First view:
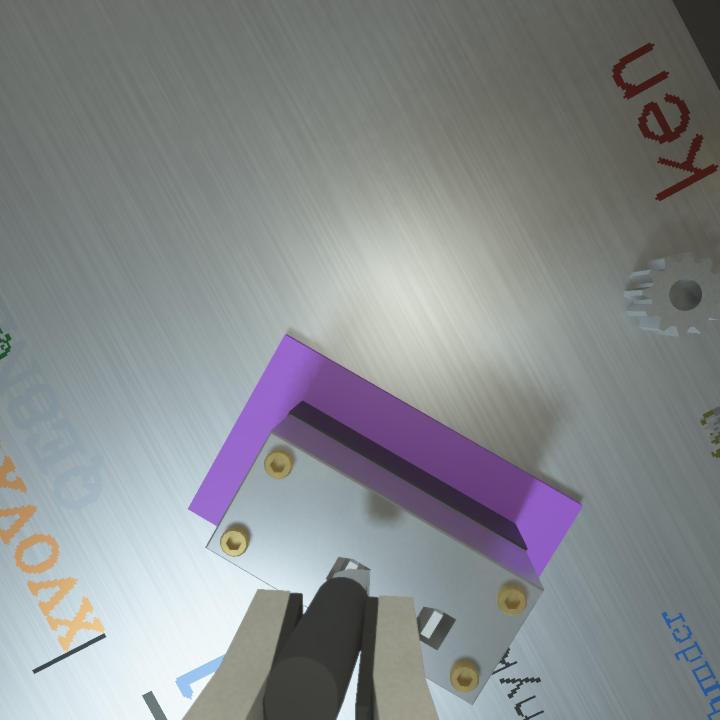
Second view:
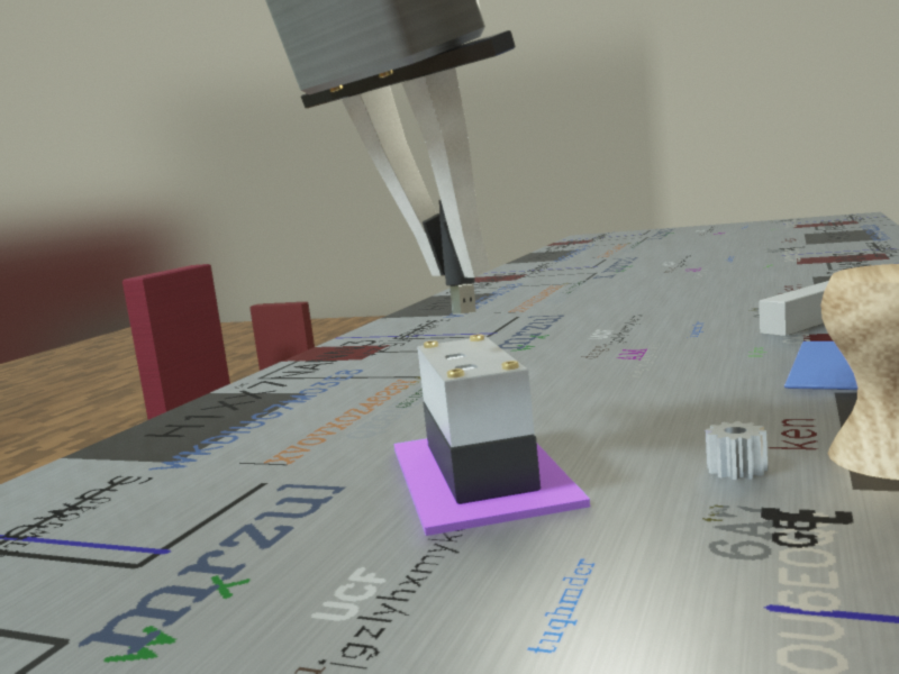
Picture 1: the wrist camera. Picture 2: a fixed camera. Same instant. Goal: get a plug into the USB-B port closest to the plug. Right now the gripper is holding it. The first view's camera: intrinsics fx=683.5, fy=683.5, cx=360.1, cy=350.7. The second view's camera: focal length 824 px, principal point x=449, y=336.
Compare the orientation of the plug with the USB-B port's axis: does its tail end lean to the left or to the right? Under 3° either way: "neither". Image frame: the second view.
neither
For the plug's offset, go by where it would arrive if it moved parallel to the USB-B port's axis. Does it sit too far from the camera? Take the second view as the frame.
Yes.
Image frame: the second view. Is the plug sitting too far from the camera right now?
Yes
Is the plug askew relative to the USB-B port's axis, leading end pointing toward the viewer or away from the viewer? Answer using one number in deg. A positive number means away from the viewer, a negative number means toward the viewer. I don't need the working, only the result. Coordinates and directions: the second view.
-6
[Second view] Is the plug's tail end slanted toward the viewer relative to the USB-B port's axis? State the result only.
no
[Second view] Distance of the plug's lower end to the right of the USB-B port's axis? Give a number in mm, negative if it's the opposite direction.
5
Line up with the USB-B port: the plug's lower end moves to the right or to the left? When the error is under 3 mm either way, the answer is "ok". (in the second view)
left
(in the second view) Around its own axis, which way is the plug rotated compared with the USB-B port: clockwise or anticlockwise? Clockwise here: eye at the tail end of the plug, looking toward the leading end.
anticlockwise
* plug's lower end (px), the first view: x=352, y=588
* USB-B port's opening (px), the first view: x=346, y=576
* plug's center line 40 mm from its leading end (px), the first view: x=311, y=677
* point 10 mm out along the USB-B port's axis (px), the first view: x=342, y=594
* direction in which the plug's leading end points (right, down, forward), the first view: [0.14, 0.02, 0.99]
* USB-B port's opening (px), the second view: x=455, y=355
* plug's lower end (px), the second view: x=463, y=313
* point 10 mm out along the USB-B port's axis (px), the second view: x=452, y=332
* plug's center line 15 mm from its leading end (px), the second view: x=459, y=277
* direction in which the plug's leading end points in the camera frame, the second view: [0.09, 0.99, 0.09]
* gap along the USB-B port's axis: 17 mm
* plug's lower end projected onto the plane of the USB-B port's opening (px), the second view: x=467, y=354
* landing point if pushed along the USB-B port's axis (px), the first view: x=358, y=557
